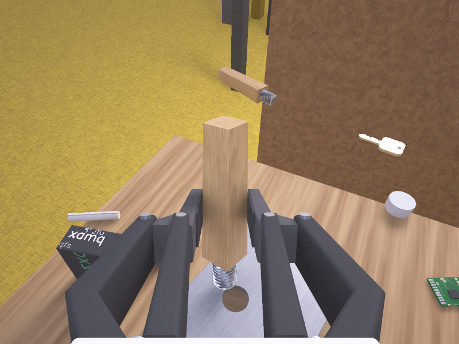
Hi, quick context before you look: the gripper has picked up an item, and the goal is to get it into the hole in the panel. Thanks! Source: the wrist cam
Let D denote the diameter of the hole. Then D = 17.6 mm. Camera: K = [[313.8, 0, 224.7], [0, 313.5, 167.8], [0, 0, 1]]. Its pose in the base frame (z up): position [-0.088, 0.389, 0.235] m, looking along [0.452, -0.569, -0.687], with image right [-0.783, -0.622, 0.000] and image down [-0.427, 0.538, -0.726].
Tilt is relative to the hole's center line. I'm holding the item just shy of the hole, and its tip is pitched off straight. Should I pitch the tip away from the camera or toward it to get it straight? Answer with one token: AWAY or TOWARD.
AWAY
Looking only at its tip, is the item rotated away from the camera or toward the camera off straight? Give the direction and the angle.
Toward the camera, 17°
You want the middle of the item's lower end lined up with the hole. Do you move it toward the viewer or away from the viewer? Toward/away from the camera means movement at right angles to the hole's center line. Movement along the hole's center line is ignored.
toward
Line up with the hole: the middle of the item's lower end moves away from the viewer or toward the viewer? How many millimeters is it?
toward, 8 mm
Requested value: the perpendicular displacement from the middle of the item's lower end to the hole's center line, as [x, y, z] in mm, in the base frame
[-10.5, 2.0, 0.0]
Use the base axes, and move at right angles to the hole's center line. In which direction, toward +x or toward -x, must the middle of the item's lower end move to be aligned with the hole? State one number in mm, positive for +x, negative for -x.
-11
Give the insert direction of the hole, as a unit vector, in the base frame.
[0.00, 0.00, -1.00]
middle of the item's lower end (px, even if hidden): [224, 280]
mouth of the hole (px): [235, 298]
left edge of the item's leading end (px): [213, 280]
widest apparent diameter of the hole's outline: 27 px
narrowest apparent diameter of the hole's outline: 26 px
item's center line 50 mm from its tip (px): [225, 217]
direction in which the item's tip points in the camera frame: [-0.01, 0.90, 0.44]
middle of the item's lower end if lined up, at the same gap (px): [235, 293]
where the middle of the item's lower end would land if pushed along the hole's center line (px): [224, 286]
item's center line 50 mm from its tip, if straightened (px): [224, 236]
